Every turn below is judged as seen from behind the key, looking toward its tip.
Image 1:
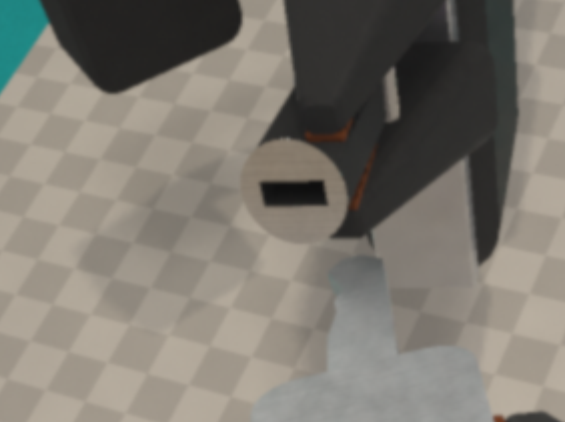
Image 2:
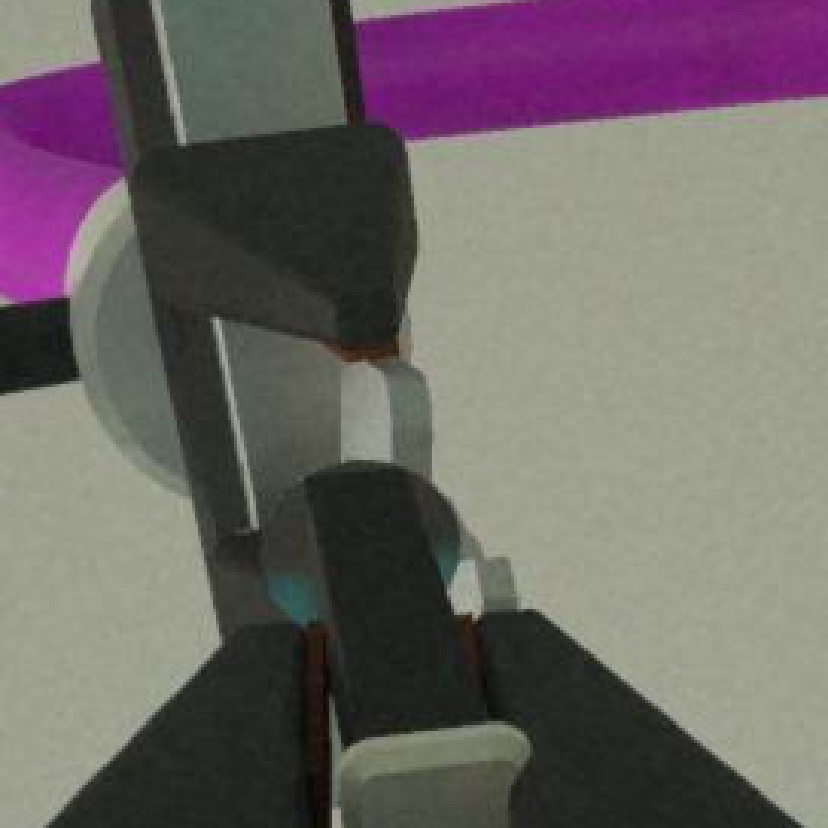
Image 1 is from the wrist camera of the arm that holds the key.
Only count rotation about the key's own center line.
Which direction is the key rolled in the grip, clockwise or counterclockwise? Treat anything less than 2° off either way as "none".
Counterclockwise

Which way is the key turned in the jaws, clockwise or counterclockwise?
Counterclockwise
